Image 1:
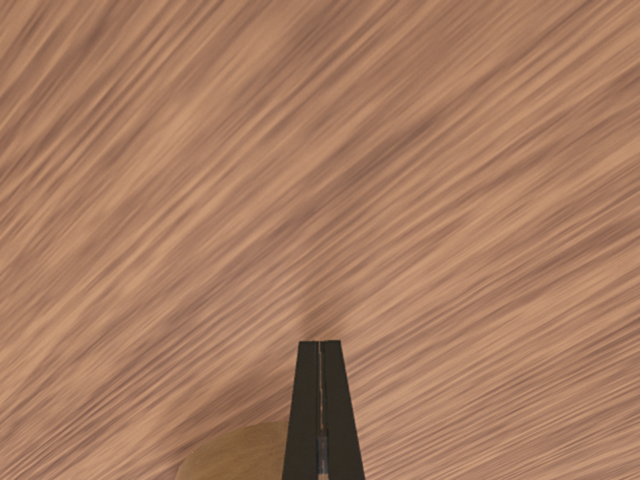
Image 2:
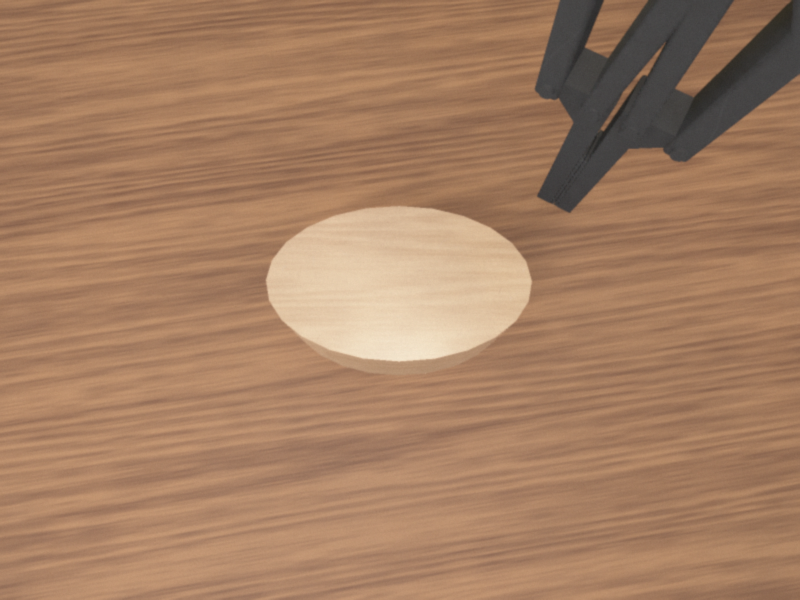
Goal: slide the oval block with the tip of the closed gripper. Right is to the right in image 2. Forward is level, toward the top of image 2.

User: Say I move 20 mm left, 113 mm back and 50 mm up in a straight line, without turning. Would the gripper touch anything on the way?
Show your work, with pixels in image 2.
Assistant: Path of the gripper's tip: [560, 190] to [578, 493]
Height above the table: 8 mm to 58 mm
Nothing is in the way.
Answer: No
